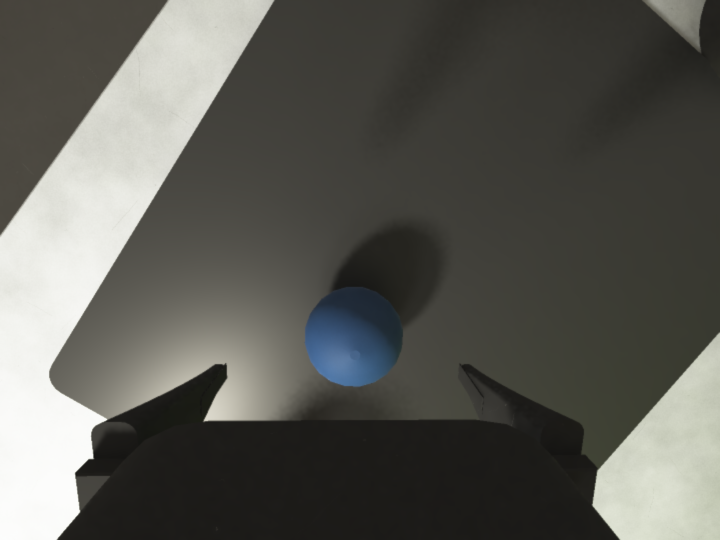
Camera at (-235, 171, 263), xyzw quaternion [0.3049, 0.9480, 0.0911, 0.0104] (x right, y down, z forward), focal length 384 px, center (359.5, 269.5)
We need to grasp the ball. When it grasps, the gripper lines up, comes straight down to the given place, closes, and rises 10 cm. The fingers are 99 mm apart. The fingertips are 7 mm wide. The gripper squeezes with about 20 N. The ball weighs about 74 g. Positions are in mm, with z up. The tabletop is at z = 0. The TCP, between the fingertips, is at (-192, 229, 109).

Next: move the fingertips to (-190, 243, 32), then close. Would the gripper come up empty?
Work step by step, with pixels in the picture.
Open fingertips: (276, 335) and (432, 336)
Their height above the table: 32 mm
Way in: clear.
The fingers overlap it by 30 mm from their tips.
Width at the pads: 61 mm
Once gripped, the pads press on it head-on.
Weight: about 74 g
Center of mass: (353, 335), 2 mm horizontally from the middle of where it's gripped
The pads can hold that.
Answer: No
